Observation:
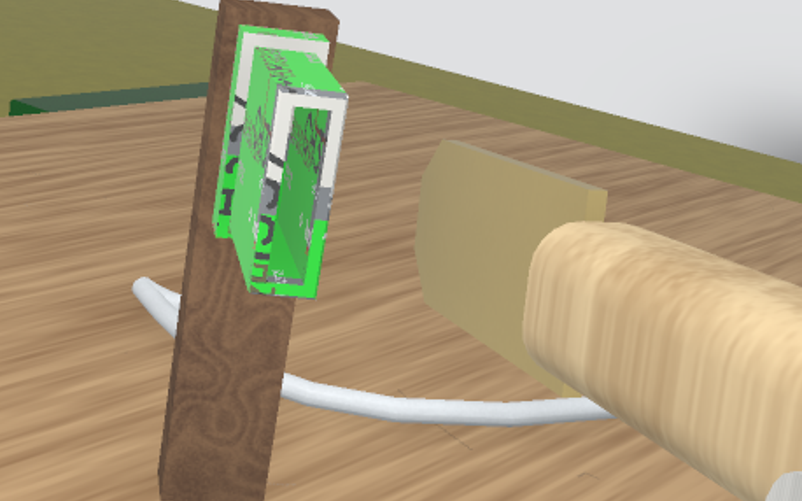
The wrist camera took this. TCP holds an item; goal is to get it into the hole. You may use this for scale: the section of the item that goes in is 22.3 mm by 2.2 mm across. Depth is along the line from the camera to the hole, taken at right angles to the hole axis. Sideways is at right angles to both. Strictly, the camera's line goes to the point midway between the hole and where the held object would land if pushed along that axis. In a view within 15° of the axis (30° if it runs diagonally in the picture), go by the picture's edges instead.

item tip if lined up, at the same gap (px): [300, 202]
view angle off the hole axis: 18°
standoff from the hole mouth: 2.2 mm
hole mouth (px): [298, 197]

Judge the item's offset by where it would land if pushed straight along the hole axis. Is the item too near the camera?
No

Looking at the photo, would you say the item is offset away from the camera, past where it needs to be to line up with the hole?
Yes

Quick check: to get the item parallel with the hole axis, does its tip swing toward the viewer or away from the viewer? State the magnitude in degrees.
3° toward

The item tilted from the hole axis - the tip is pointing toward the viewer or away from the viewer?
away
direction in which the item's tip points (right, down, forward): [-0.18, -0.20, 0.96]

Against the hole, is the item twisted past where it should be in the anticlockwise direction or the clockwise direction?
anticlockwise

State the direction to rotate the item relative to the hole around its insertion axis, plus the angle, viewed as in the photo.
clockwise, 2°
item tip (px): [421, 212]
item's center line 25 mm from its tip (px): [487, 246]

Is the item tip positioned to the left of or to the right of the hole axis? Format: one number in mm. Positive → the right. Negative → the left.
13.6
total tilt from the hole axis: 9°
